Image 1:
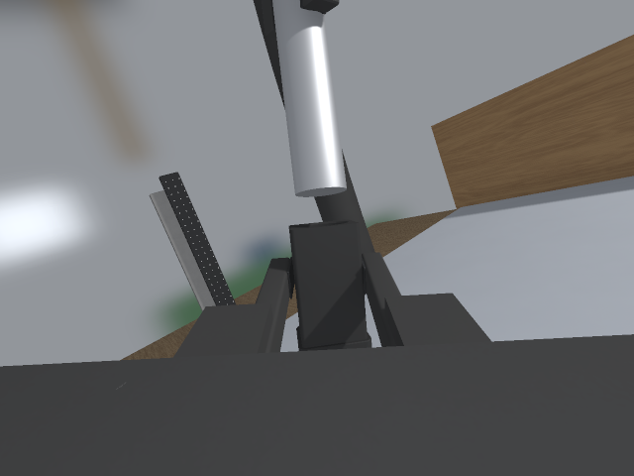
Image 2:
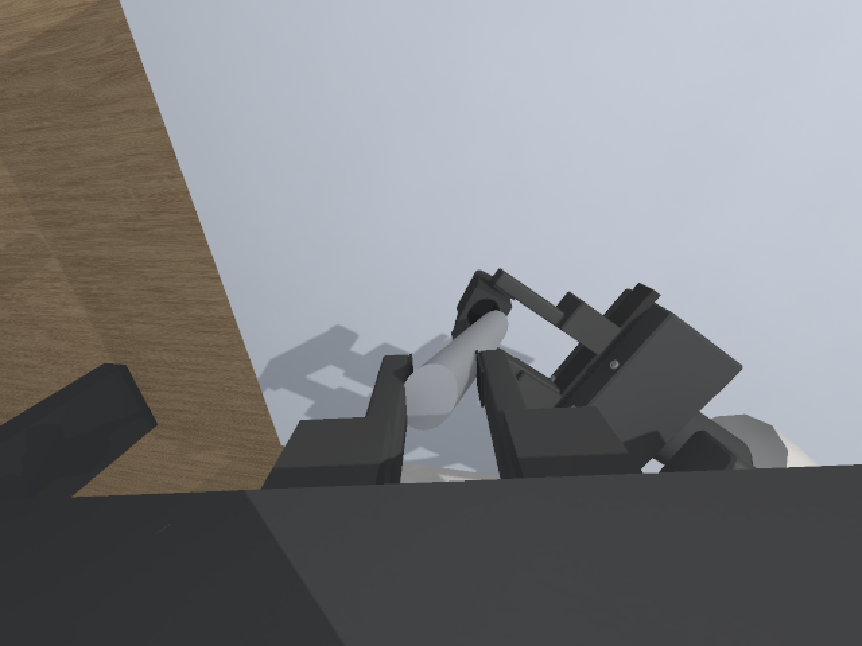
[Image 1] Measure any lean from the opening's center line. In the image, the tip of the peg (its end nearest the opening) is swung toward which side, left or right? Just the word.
right
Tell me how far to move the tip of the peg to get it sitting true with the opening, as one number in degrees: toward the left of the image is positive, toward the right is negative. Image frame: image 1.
2°
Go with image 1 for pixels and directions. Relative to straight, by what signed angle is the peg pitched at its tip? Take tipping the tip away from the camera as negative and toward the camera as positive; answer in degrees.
+12°
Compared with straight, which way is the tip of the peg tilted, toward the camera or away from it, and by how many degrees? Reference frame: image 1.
Toward the camera, 12°
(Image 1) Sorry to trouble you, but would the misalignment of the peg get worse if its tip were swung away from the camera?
No
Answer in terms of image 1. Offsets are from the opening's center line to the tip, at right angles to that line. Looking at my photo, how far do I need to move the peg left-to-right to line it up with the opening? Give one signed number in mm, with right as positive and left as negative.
-0.9 mm
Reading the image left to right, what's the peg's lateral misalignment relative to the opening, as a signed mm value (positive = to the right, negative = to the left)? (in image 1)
+0.9 mm
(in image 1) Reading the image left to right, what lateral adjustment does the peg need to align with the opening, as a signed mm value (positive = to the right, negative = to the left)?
-0.9 mm
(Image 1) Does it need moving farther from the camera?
Yes.
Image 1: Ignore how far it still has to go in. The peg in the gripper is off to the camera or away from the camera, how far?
To the camera, 4.8 mm.
